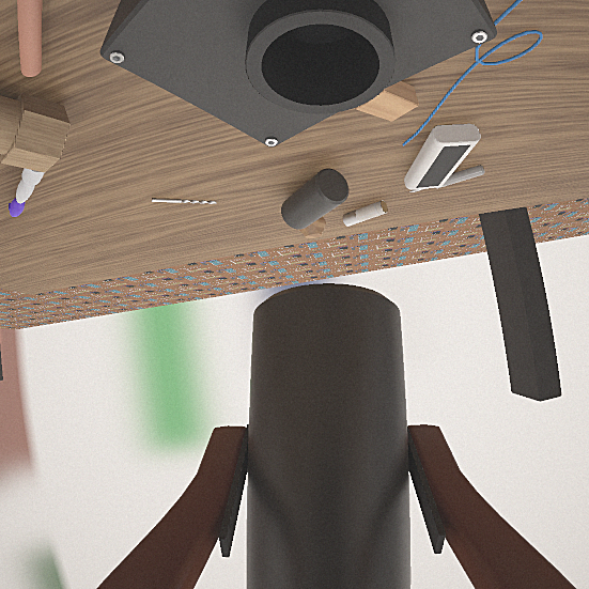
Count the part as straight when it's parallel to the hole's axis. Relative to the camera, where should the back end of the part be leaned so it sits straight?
Away from the camera
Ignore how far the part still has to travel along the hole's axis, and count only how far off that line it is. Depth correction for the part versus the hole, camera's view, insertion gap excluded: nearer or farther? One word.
nearer
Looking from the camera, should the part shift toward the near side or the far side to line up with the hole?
Near side
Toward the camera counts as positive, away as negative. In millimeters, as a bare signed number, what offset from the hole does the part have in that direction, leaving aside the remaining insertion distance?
-5.6
